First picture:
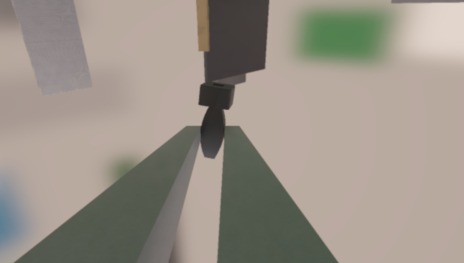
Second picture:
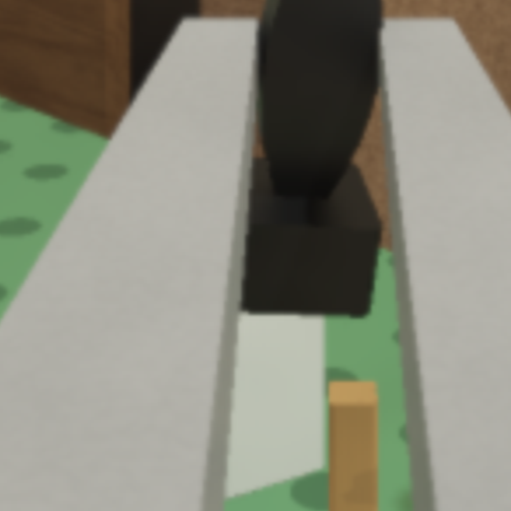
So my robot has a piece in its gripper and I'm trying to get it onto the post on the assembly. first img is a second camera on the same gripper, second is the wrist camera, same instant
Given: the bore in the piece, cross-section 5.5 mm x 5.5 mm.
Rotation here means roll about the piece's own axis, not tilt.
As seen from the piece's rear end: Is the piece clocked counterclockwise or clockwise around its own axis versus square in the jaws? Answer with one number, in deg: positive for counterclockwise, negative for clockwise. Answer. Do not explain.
9
